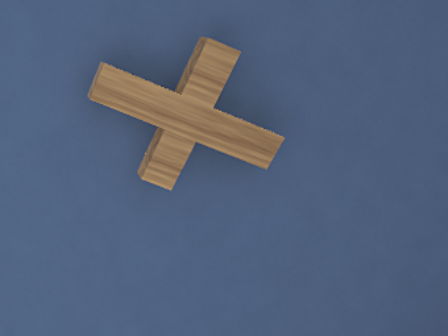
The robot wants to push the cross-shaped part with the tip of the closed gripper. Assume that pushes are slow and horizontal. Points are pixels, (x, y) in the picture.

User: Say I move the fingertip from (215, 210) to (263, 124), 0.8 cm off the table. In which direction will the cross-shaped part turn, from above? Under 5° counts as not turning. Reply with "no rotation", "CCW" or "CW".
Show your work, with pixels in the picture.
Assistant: In the picture, it goes mostly up.
The center of mass is at (185, 116).
The push's line passes right of the center of mass.
Pushing up, right of the center of mass, turns it counterclockwise.
Answer: CCW
